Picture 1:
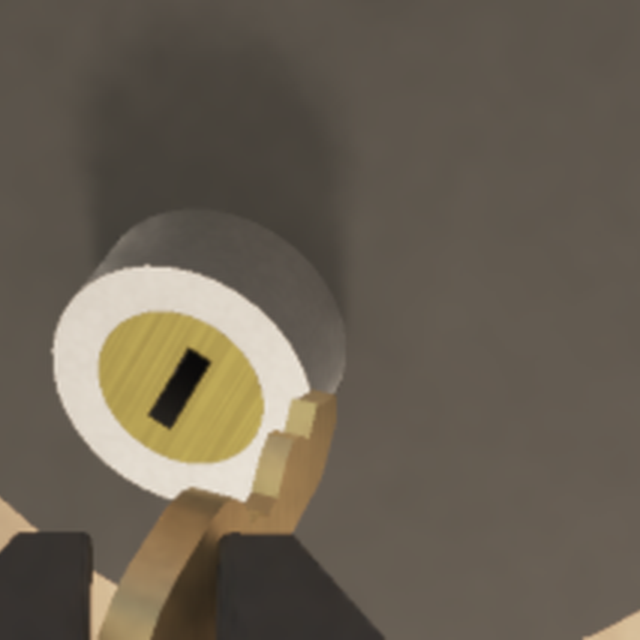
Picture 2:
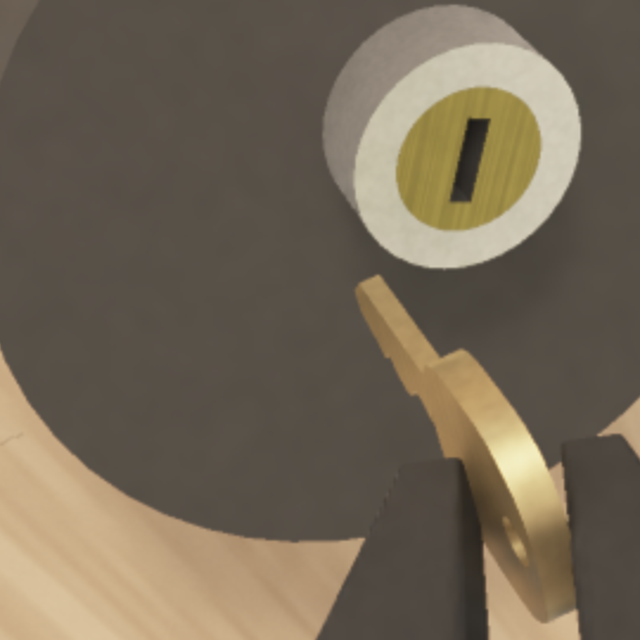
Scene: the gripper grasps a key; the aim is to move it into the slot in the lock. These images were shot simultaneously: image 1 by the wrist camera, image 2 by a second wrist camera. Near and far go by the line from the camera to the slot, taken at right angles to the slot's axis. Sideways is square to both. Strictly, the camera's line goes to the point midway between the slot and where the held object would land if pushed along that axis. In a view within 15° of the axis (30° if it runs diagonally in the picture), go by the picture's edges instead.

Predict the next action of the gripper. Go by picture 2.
Twist the key 26° clockwise, as seen from its back end. Move the key 0.014 m right and 0.001 m towards the camera. Then guide it straight in.
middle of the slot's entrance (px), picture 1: (179, 388)
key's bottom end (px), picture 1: (324, 405)
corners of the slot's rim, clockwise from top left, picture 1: (188, 345), (213, 361), (170, 430), (147, 415)
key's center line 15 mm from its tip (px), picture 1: (249, 536)
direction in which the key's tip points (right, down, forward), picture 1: [0.36, -0.33, 0.87]
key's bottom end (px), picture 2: (367, 296)
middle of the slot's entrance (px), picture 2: (469, 161)
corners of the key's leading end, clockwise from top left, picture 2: (354, 290), (373, 282), (380, 302), (361, 311)
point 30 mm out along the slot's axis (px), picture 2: (624, 340)
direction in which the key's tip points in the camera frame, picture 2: [-0.34, -0.59, 0.74]
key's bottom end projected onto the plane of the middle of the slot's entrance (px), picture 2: (348, 267)
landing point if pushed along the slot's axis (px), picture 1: (345, 364)
